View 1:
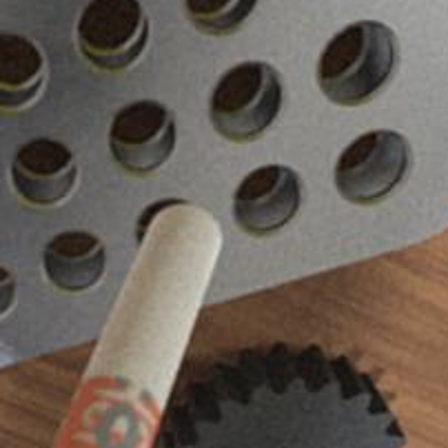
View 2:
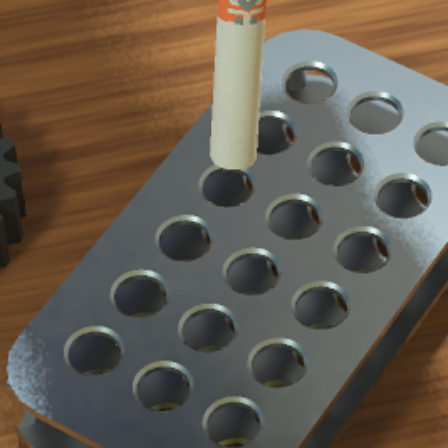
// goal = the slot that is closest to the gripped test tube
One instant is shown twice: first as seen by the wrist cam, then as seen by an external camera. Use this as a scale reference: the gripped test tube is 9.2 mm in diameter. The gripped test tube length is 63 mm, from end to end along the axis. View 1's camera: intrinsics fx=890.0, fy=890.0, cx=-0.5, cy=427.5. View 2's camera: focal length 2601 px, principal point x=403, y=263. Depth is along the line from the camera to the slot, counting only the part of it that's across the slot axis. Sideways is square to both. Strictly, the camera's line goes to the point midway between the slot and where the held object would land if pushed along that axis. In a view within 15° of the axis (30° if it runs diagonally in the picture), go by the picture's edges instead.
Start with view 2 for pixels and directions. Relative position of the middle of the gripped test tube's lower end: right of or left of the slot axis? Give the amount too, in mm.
3 mm left
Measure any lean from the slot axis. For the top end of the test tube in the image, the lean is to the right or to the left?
right
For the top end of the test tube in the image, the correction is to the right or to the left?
left
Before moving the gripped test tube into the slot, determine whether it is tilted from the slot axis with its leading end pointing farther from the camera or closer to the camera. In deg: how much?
24.2 degrees closer
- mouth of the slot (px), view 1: x=142, y=139
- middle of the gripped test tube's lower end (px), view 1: x=186, y=232
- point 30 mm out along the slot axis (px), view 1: x=161, y=200
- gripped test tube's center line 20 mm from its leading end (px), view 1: x=145, y=335
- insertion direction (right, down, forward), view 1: [0.05, -0.55, 0.84]
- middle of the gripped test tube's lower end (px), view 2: x=233, y=160
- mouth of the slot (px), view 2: x=252, y=271
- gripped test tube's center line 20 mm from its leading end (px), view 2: x=238, y=68
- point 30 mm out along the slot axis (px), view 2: x=248, y=183
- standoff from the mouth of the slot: 38 mm
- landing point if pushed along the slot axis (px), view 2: x=238, y=273
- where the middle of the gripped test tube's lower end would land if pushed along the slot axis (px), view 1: x=157, y=147
